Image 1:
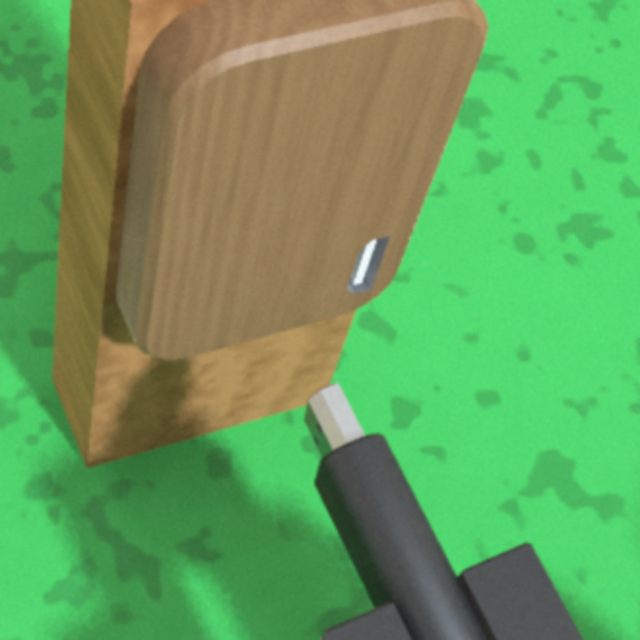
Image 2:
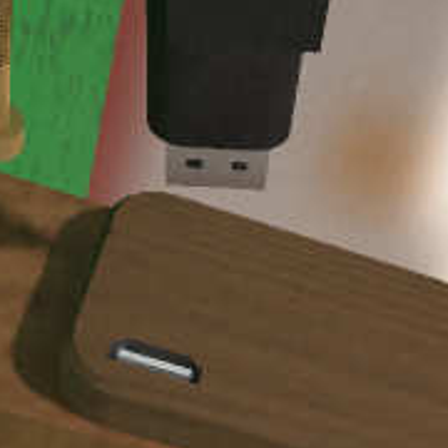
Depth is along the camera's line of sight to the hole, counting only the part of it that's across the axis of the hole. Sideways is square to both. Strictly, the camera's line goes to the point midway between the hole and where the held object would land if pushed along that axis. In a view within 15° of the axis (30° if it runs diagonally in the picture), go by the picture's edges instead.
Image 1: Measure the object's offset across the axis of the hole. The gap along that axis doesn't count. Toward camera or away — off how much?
8.4 mm toward the camera.
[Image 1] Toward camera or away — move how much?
8.4 mm away from the camera.
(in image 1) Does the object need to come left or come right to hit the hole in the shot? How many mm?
Right, 15.7 mm
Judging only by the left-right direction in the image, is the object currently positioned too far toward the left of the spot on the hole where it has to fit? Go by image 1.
Yes
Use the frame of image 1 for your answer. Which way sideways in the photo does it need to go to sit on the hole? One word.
right
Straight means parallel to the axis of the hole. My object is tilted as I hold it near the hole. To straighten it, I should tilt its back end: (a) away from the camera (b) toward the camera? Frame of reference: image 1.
b
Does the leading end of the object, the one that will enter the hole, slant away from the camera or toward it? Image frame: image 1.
toward
